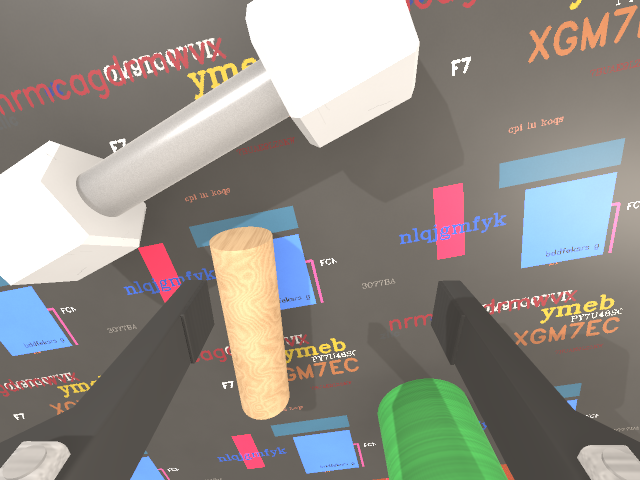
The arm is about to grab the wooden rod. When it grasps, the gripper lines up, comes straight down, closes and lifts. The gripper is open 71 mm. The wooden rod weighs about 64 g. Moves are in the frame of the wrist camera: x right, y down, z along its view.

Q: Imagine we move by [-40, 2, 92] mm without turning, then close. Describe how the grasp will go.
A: It's held firmly, and lifts cleanly.
